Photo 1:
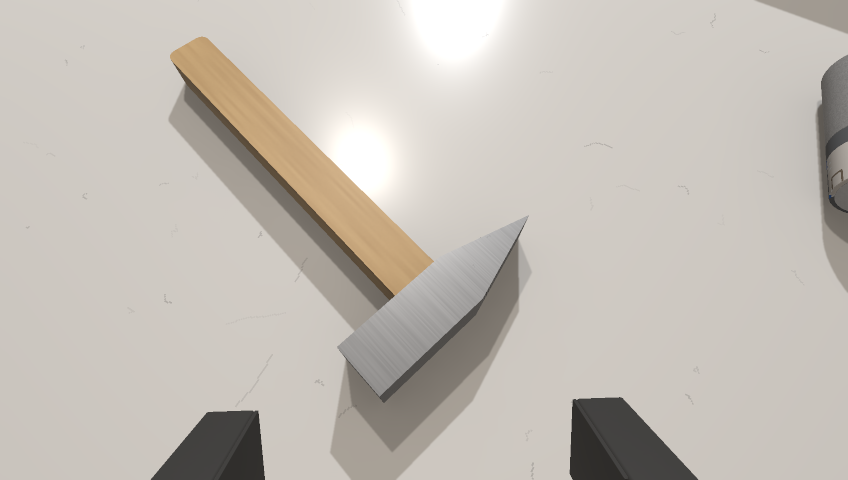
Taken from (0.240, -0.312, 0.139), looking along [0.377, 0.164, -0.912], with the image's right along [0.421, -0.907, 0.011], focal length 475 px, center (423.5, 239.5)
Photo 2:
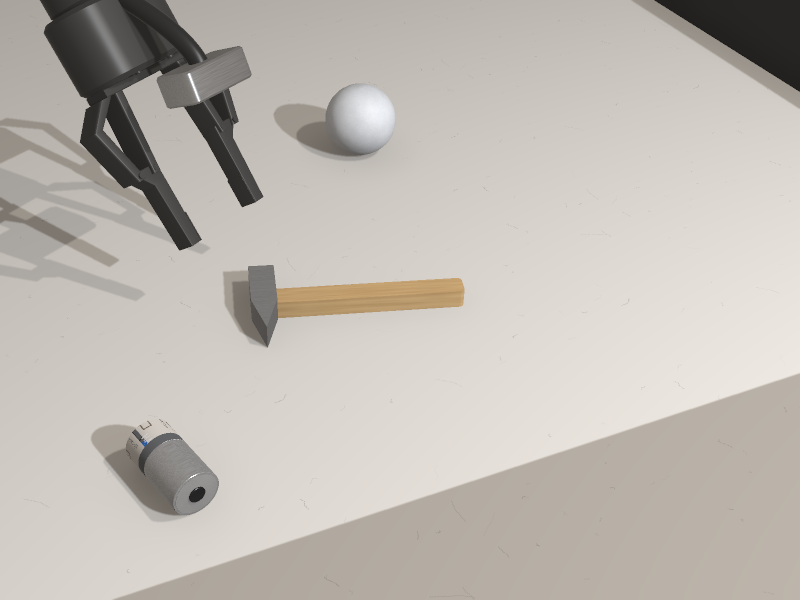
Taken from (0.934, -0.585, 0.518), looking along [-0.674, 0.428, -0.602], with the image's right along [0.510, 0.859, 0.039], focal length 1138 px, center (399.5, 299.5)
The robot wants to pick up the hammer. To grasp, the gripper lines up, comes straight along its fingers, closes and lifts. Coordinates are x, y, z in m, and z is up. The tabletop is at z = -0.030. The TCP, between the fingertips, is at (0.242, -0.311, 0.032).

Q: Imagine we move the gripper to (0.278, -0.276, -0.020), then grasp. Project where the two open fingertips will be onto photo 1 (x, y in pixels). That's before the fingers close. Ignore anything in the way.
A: (278, 298) and (461, 292)

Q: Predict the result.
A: A finger hits the hammer on the way in.

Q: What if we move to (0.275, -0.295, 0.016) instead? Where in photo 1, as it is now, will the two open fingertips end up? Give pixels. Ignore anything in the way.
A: (297, 296) and (534, 289)

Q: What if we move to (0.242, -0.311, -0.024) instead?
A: (315, 450) and (518, 442)
